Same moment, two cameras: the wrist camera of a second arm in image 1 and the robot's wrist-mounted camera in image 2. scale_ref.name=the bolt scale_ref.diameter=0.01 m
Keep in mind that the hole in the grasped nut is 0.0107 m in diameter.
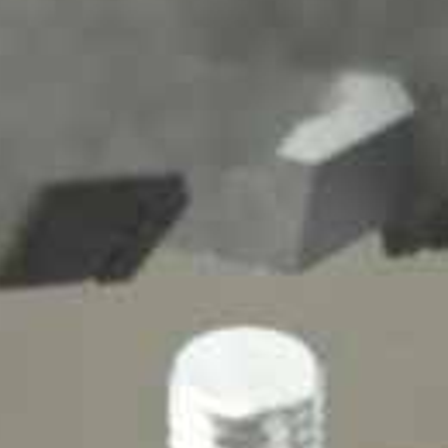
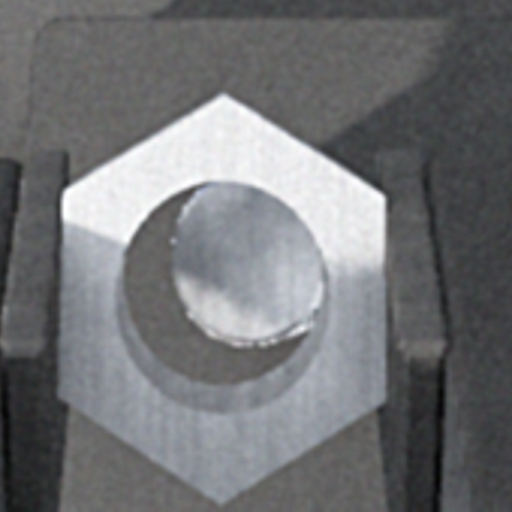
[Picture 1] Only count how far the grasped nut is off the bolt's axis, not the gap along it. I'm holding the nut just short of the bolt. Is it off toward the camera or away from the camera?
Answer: It's off toward the camera.
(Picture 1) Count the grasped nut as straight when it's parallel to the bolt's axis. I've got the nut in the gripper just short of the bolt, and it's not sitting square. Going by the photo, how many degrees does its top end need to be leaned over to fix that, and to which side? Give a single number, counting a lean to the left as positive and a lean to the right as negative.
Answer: 7°
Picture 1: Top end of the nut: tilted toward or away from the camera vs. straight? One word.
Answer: toward
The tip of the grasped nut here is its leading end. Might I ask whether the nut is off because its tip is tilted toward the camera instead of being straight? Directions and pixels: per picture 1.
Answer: No
